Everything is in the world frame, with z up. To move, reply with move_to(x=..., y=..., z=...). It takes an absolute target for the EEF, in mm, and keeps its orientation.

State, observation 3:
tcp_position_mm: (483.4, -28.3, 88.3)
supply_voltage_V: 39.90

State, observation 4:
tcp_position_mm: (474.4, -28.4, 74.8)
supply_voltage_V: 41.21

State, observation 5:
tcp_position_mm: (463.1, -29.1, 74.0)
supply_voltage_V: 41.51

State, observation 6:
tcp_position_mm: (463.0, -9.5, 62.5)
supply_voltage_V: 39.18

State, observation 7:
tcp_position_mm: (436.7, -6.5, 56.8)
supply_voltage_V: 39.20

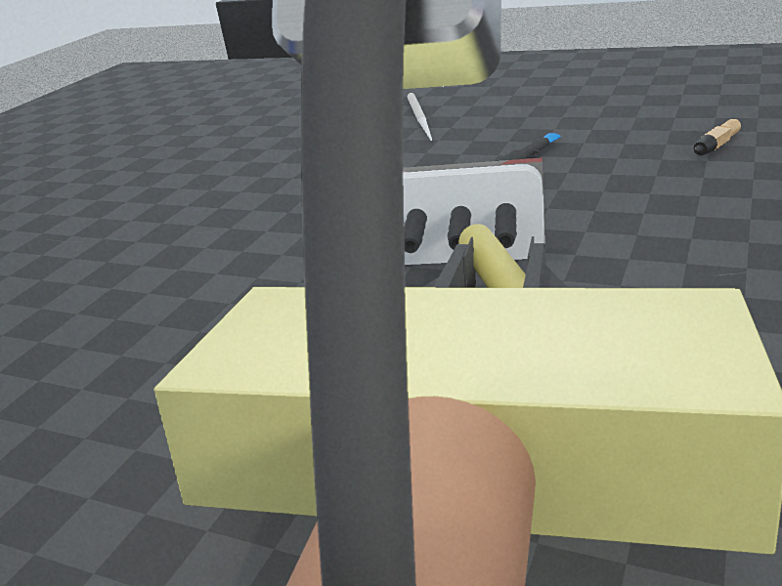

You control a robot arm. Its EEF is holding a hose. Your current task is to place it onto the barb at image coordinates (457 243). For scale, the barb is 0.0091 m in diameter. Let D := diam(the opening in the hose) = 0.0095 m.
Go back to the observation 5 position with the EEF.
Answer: move_to(x=463.1, y=-29.1, z=74.0)
